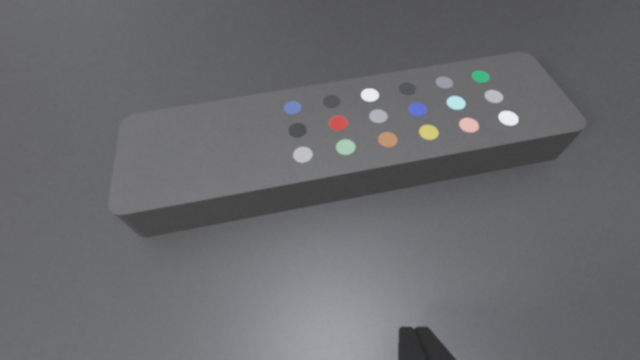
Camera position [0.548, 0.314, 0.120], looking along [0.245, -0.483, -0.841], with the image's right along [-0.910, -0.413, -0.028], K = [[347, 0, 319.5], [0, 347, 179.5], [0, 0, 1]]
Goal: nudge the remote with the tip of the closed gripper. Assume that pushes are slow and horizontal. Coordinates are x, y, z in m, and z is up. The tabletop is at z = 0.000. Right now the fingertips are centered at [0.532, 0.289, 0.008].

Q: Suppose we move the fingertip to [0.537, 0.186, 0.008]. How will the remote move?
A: It slides, and turns counterclockwise by about 20° (seen from above).

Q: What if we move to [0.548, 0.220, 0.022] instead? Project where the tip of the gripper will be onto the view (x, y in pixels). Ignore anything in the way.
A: [431, 126]

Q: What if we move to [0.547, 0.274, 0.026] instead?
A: [389, 250]
